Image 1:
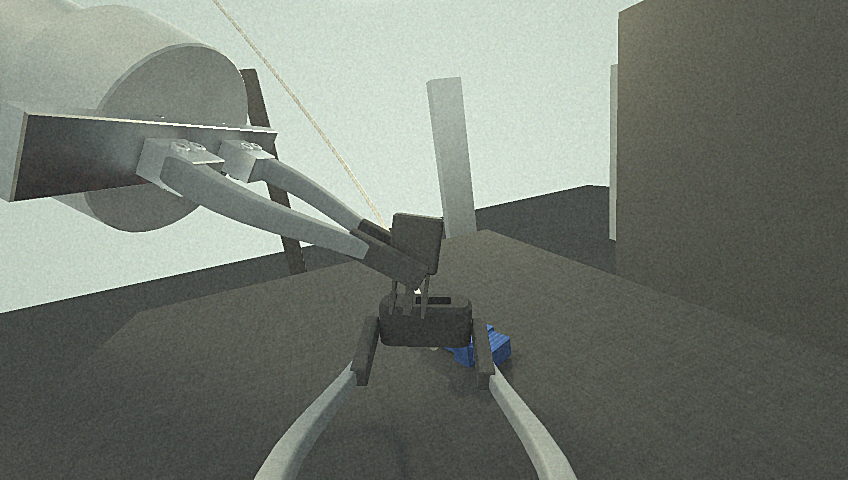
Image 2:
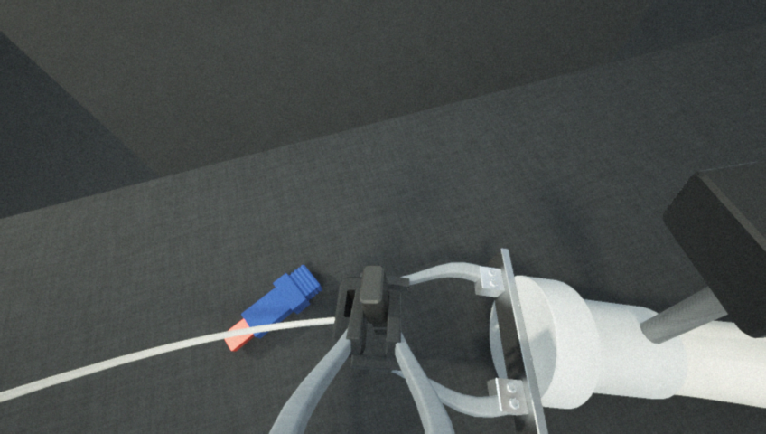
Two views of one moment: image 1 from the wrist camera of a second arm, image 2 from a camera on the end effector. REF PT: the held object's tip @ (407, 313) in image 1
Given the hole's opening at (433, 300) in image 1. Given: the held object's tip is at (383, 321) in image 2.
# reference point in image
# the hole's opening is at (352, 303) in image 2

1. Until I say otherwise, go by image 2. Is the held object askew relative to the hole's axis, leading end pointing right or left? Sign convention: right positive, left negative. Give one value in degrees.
6

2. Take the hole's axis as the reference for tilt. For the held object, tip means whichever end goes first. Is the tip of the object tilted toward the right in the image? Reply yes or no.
yes

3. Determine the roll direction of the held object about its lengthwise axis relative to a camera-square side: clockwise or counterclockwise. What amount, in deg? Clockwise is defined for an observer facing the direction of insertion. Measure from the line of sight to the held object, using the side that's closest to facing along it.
19° clockwise

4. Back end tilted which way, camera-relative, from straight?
Away from the camera.

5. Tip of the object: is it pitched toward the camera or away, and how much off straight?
Toward, 9°

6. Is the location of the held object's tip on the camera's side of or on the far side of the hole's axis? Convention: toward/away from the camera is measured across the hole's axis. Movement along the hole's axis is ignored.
Camera's side
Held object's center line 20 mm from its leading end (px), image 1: (412, 268)
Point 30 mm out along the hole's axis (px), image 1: (433, 242)
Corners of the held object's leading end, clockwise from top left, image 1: (390, 307), (424, 312), (424, 318), (388, 313)
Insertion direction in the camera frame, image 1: [0.01, 0.96, 0.27]
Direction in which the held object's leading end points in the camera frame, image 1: [-0.12, 0.98, 0.14]
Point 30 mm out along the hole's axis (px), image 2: (347, 283)
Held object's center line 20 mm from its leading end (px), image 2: (378, 305)
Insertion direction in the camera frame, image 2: [0.02, 0.60, 0.80]
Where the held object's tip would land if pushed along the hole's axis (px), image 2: (383, 323)
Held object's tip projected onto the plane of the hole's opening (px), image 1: (407, 320)
